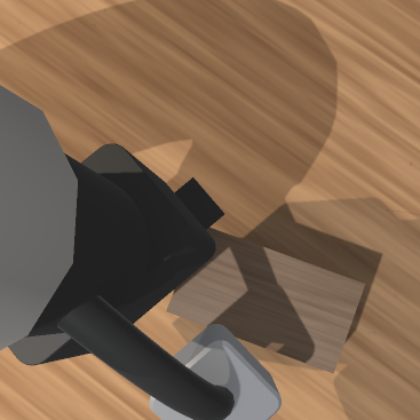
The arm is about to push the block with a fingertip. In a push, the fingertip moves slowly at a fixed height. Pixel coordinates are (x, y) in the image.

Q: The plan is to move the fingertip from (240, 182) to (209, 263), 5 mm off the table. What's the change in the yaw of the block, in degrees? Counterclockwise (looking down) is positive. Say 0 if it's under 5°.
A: 32
